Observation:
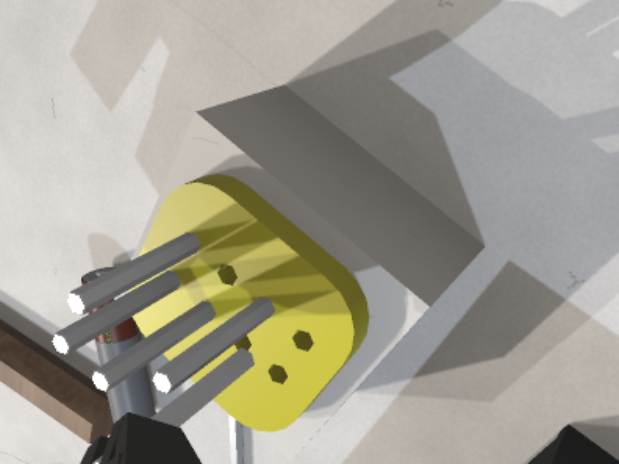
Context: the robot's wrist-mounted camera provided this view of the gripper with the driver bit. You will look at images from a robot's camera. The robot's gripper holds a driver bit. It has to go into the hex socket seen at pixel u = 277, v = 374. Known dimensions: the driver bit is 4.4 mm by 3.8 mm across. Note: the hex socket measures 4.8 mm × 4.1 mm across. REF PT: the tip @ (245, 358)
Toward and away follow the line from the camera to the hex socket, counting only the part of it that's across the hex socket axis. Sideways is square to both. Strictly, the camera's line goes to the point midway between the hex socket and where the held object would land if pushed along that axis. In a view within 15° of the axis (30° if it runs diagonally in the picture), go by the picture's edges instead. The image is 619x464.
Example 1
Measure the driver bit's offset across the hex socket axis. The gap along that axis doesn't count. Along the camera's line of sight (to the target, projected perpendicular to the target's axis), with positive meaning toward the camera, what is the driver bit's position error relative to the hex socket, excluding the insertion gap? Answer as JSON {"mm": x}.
{"mm": 10}
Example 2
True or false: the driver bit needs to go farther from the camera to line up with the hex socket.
True
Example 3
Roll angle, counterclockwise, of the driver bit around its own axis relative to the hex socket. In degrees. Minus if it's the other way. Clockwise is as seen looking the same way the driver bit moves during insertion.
-13
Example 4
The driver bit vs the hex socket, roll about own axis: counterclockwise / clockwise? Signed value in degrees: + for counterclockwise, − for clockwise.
-13
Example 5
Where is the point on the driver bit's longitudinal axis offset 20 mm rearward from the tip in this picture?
(178, 411)
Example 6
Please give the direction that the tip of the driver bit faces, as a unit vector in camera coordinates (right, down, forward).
[0.55, -0.45, 0.70]
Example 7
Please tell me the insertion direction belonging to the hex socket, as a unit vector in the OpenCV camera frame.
[0.55, -0.45, 0.70]
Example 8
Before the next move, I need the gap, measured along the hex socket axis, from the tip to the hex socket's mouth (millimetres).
16 mm
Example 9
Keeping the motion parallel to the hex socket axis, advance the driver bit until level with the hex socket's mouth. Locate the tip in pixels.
(288, 323)
